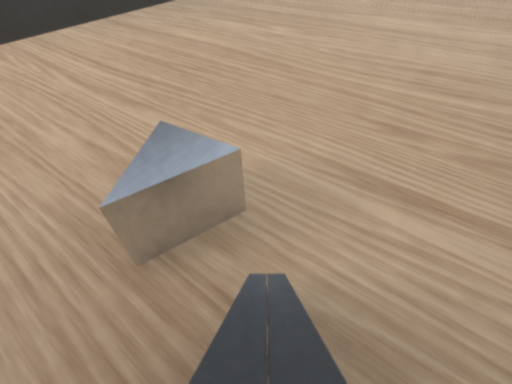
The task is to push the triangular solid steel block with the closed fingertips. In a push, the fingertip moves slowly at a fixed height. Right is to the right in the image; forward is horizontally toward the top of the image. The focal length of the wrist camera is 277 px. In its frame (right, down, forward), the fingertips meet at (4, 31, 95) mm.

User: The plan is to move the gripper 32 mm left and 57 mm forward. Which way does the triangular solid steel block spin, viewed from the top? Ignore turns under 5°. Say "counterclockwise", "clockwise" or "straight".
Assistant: counterclockwise

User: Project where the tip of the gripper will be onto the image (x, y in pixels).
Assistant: (199, 174)

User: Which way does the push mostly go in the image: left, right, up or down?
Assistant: up

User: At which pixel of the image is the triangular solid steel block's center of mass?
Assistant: (181, 187)
